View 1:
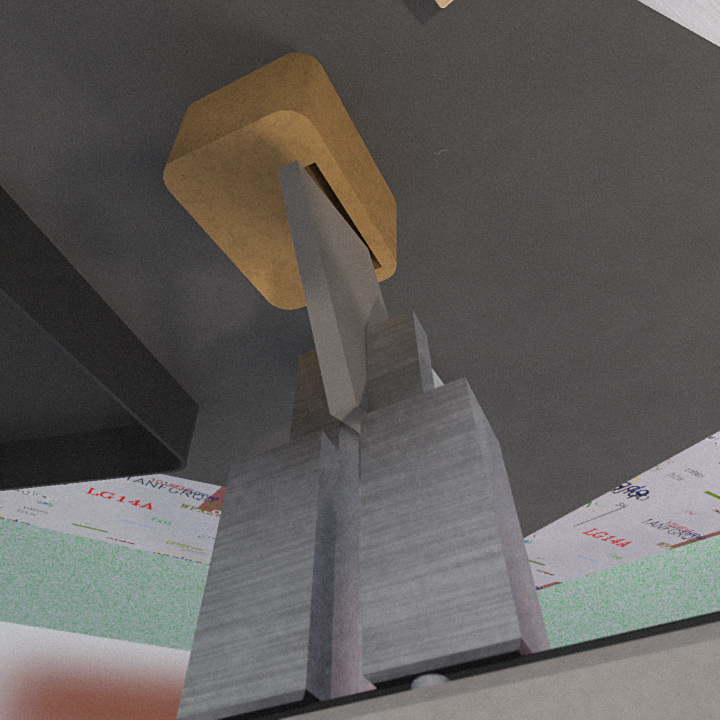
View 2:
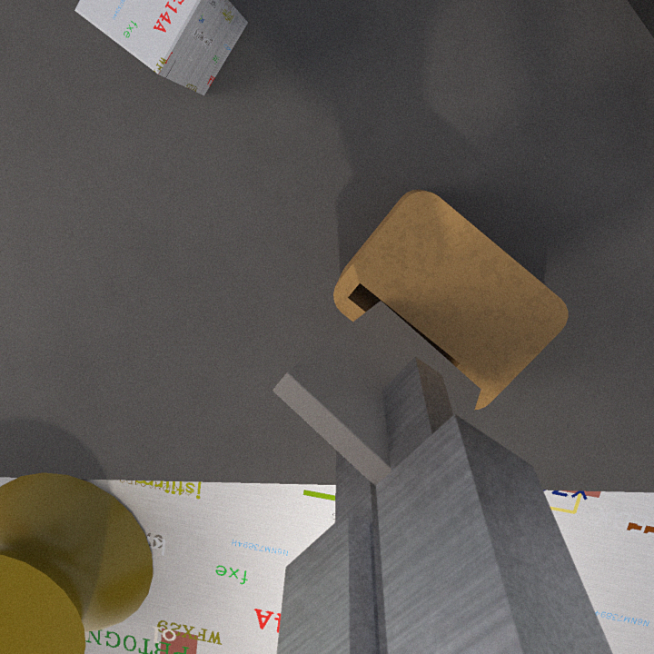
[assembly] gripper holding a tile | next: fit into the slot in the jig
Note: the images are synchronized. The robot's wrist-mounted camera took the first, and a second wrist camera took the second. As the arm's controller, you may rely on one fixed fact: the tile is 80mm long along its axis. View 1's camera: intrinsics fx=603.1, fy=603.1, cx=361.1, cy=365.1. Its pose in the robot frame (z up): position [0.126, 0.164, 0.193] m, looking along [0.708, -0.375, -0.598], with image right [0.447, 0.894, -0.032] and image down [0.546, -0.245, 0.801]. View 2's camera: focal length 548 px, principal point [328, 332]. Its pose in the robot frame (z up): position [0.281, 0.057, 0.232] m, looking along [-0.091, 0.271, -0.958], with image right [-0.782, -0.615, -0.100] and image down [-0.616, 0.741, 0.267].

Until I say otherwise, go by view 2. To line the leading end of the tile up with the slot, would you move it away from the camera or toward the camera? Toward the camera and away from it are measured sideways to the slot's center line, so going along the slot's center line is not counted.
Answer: Toward
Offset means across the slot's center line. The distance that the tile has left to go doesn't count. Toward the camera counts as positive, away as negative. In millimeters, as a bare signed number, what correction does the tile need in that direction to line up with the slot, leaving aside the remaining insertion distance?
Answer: 7.1
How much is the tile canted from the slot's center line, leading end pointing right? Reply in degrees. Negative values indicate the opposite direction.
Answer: 15
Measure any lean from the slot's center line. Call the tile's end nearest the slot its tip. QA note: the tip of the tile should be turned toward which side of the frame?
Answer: Left
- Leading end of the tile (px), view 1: [327, 213]
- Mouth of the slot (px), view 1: [341, 222]
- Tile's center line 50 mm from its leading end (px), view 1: [360, 341]
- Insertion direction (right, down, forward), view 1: [0.03, -0.80, 0.60]
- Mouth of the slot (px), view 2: [404, 330]
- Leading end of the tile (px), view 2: [424, 350]
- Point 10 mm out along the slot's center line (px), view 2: [405, 338]
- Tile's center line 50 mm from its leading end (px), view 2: [388, 402]
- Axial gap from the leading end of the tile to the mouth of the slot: 5.5 mm
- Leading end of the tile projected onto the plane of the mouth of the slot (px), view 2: [423, 346]
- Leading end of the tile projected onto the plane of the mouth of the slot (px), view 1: [328, 202]
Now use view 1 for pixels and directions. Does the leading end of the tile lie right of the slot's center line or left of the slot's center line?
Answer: Left
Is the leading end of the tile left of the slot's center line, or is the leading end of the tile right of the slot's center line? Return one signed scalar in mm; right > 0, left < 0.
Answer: -5.1
